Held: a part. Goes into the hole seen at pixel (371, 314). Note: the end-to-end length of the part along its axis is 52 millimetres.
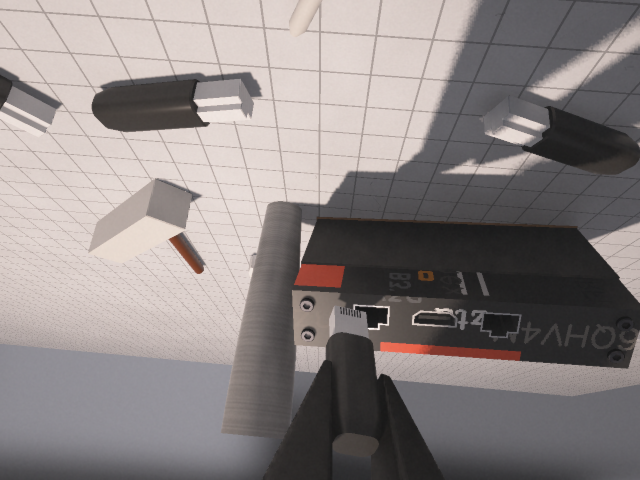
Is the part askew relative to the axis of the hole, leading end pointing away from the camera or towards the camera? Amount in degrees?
8° towards
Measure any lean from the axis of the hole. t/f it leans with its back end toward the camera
false
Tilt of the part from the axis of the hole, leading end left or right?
Left
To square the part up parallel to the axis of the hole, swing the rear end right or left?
Left
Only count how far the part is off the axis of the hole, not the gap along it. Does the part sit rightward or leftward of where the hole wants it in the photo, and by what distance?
Leftward, 8.4 mm
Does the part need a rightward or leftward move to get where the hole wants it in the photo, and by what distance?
Rightward, 8.4 mm
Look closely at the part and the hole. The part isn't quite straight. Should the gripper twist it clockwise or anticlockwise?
anticlockwise
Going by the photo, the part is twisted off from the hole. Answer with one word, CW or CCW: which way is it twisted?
CW
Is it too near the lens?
Yes
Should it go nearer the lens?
No
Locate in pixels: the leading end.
(347, 315)
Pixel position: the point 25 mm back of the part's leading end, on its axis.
(350, 369)
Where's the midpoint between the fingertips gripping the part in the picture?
(351, 377)
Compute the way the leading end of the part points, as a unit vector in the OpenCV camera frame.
[0.01, -0.54, 0.84]
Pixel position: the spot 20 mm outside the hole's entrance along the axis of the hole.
(368, 348)
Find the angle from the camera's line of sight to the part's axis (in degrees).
42
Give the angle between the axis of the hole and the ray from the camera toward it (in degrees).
33
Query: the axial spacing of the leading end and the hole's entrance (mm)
5.0
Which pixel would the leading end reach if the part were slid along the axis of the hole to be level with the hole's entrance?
(348, 307)
